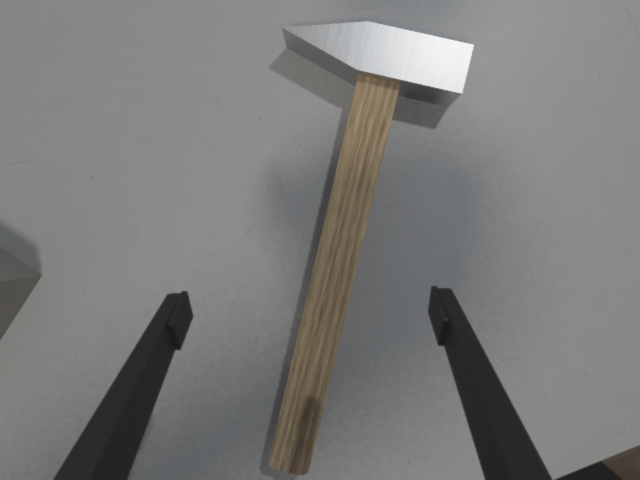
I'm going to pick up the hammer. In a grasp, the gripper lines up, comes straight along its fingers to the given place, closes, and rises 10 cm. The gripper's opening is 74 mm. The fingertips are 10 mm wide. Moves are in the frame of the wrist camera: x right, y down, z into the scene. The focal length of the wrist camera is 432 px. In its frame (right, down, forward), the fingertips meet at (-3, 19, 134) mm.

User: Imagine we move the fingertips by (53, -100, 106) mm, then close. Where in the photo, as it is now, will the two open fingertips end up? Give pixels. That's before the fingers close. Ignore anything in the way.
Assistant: (342, 96) and (475, 92)

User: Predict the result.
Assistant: It's held firmly, and lifts cleanly.

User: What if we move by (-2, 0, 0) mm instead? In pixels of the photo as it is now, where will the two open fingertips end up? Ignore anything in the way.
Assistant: (185, 303) and (423, 298)

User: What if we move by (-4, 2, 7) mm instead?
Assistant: (185, 306) and (411, 302)

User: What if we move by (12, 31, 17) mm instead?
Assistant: (240, 384) and (452, 381)

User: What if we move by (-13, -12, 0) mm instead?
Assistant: (149, 264) and (386, 259)

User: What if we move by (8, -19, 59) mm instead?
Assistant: (248, 240) and (414, 237)

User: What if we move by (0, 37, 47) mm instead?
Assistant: (224, 375) and (400, 372)

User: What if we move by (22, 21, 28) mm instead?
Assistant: (270, 346) and (467, 343)

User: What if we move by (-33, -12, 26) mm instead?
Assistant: (122, 260) and (320, 255)
